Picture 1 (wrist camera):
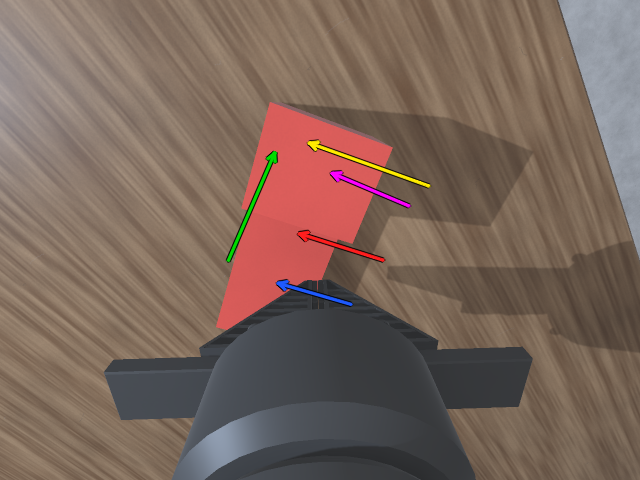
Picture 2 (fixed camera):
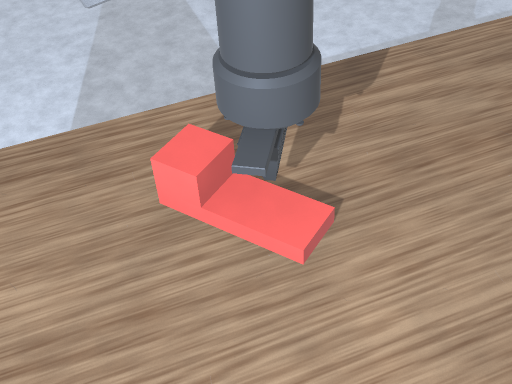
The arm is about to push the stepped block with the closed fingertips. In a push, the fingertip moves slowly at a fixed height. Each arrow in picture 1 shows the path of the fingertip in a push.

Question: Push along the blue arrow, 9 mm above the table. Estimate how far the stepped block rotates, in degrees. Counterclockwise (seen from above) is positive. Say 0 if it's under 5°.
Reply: -23
